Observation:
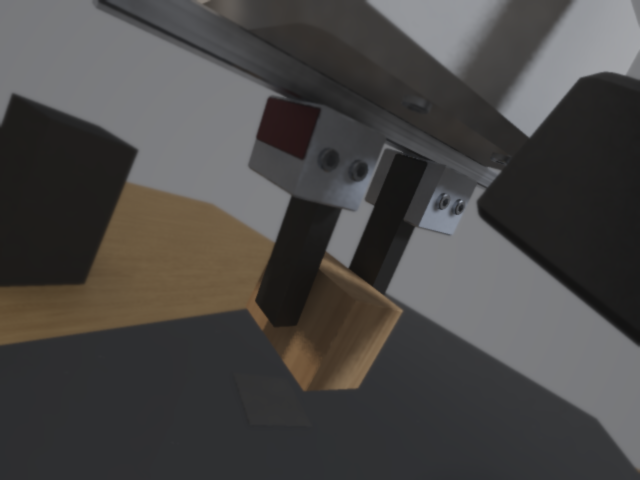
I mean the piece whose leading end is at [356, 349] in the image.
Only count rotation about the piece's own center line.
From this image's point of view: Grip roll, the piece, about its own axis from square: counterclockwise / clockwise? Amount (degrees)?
Clockwise, 9°
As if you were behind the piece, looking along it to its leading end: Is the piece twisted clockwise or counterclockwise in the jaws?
Counterclockwise
